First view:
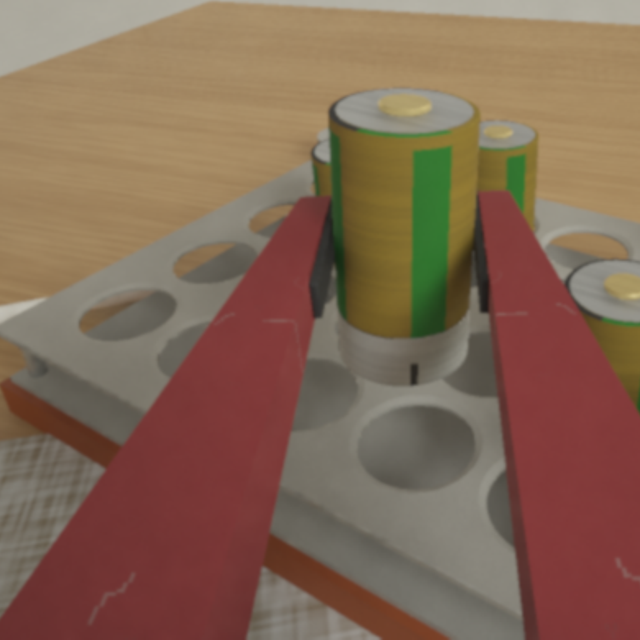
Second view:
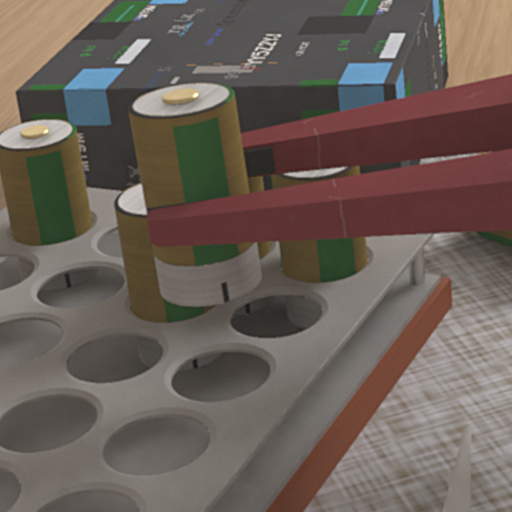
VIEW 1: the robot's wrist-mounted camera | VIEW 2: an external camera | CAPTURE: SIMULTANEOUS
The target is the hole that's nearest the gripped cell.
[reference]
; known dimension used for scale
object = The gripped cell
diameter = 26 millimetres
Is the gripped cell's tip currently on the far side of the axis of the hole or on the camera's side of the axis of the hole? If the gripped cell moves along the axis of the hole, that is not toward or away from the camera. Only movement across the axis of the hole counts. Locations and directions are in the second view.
camera's side
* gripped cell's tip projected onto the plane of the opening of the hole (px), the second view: (223, 374)
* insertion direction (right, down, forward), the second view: [0.08, 0.92, 0.39]

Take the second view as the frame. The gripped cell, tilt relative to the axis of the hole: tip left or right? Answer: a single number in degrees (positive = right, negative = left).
1

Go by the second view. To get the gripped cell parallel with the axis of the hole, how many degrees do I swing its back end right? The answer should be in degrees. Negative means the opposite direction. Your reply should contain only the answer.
1
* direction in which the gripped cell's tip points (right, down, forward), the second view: [0.11, 0.93, 0.35]
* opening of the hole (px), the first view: (416, 440)
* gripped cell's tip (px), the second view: (211, 284)
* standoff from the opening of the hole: 26.8 mm
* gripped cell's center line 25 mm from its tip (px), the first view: (404, 238)
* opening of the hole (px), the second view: (220, 371)
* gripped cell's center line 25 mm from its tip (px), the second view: (196, 193)
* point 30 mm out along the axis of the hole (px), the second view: (206, 270)
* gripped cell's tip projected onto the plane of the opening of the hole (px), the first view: (408, 443)
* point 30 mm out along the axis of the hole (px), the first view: (410, 331)

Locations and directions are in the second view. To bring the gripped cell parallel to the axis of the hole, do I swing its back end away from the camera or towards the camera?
towards

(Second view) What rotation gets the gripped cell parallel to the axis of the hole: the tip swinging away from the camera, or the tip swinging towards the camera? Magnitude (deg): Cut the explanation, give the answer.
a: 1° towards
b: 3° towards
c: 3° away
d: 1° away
c
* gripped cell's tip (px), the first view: (403, 346)

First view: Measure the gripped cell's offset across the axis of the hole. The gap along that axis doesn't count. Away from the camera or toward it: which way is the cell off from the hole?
toward

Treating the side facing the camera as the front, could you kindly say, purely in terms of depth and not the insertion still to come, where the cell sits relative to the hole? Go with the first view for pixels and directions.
In front of it
